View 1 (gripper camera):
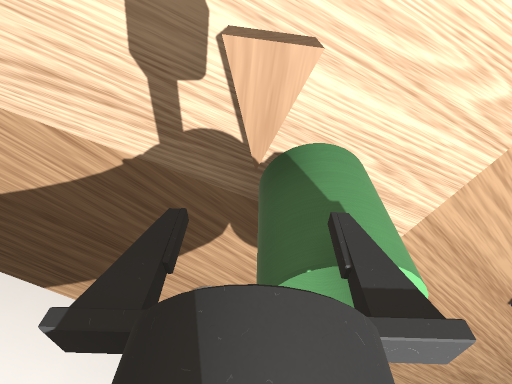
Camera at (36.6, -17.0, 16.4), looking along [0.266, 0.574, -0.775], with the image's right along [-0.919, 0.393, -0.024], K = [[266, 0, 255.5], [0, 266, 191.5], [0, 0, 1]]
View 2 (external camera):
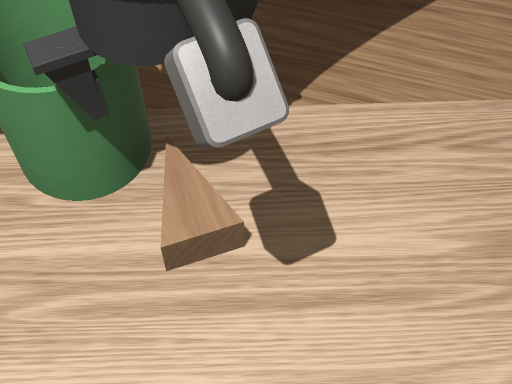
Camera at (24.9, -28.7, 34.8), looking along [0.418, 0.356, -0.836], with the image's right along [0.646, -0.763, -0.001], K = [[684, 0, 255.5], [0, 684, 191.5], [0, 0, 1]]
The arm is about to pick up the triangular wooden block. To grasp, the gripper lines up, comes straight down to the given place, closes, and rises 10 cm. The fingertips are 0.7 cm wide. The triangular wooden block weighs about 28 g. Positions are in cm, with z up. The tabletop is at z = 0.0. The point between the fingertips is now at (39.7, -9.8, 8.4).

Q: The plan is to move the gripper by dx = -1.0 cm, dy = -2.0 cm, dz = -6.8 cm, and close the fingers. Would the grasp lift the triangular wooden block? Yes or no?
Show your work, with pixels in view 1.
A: Open fingertips: (210, 102) and (314, 104)
Their height above the table: 1.6 cm
Way in: clear.
The fingers overlap it by 1.2 cm from their tips.
Width at the pads: 2.7 cm
Once gripped, the pads press on it about 20° from head-on.
Weight: about 28 g
Center of mass: (266, 85), 0.9 cm horizontally from the middle of where it's gripped
The pads can hold that.
Answer: Yes
